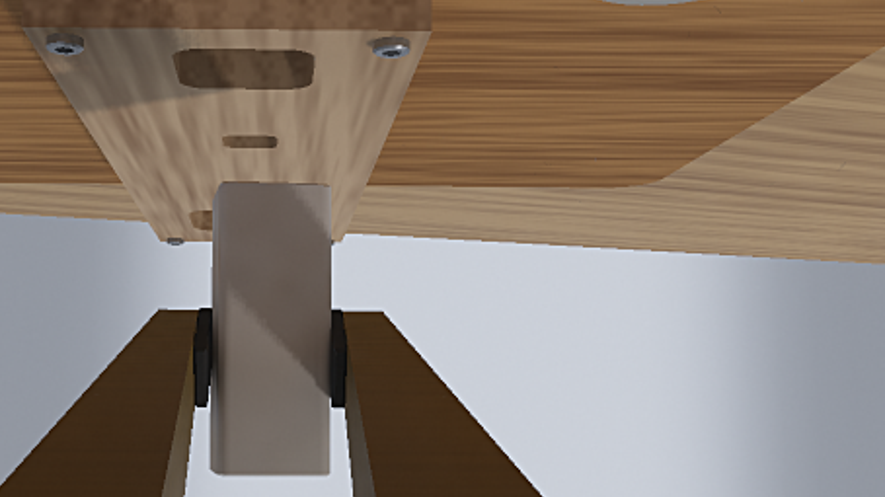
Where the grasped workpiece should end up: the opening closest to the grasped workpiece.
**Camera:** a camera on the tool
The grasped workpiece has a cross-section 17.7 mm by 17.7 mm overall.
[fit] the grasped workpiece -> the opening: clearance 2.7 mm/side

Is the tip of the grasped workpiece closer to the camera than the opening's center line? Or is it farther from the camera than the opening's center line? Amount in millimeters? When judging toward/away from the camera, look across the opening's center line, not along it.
closer, 4 mm

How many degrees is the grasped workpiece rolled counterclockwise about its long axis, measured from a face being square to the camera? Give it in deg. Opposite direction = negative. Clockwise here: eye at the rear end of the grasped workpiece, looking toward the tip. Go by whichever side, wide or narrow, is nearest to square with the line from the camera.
-7

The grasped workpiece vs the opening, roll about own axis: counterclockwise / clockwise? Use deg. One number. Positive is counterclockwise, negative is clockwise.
-7

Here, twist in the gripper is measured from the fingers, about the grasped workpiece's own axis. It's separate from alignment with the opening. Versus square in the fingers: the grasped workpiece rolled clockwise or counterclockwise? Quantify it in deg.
clockwise, 7°
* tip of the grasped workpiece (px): (270, 192)
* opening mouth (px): (244, 70)
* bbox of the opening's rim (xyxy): [169, 48, 316, 89]
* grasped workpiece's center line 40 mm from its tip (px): (268, 440)
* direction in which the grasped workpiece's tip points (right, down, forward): [0.01, -1.00, 0.09]
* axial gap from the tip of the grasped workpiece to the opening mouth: 22 mm
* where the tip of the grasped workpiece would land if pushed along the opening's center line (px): (271, 62)
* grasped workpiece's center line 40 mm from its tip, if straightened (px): (268, 440)
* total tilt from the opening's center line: 0°
